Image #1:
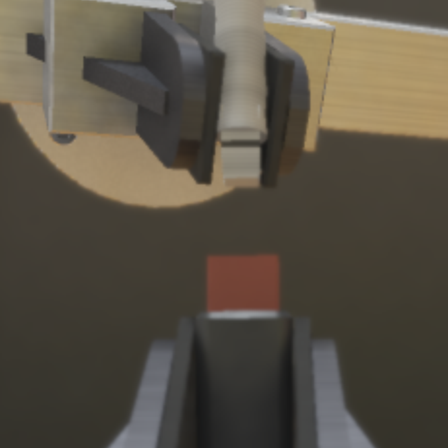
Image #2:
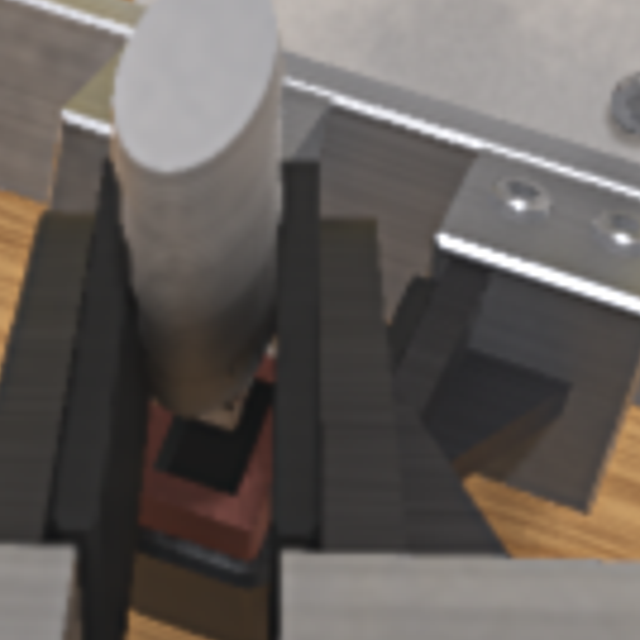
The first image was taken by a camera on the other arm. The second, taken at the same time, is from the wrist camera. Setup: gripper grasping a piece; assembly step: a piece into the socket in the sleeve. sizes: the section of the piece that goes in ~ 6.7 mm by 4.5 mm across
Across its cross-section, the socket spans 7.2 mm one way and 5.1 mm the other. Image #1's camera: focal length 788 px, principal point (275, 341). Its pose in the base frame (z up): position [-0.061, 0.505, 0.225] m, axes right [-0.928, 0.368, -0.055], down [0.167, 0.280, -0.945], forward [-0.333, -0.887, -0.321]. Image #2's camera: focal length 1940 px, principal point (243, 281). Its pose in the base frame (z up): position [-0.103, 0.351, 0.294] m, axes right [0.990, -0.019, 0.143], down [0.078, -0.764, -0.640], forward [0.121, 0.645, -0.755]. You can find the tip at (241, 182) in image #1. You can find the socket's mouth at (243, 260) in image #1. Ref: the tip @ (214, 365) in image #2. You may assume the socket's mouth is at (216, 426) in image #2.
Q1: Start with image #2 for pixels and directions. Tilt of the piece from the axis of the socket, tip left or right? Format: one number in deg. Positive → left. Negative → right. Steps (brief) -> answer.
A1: Tip at (214, 365)
30 mm back along its center line: (196, 76)
If it were straight, that would be at (197, 80)
The difference has a component of 1.1 px left
At about 25.84 px/mm, that's 1.1 / 25.84 = 0.0 mm
Its rear end leans asin(0.0 / 30) = 0° that way
=> 0
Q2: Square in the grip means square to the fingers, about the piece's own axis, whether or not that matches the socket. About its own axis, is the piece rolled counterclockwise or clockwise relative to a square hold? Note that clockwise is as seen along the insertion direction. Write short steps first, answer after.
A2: Across its tip, its midline runs from (179, 353) to (250, 377)
Square in the fingers, that would run from (176, 364) to (252, 365)
So it's rolled about 18° clockwise
=> Clockwise
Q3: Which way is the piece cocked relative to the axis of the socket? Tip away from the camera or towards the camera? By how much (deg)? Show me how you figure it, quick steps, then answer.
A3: Tip at (214, 365)
30 mm back along its center line: (196, 76)
If it were straight, that would be at (197, 80)
The difference has a component of 4.6 px away from the camera
At about 22.5 px/mm, that's 4.6 / 22.5 = 0.2 mm
Its rear end leans asin(0.2 / 30) = 0° that way
=> 0 degrees
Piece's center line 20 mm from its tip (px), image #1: (239, 16)
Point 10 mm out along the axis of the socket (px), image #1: (242, 177)
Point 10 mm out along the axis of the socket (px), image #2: (212, 362)
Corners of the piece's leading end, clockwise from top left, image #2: (198, 304), (269, 328), (231, 427), (159, 402)
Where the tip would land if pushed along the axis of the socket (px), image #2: (218, 424)
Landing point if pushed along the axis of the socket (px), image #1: (242, 259)
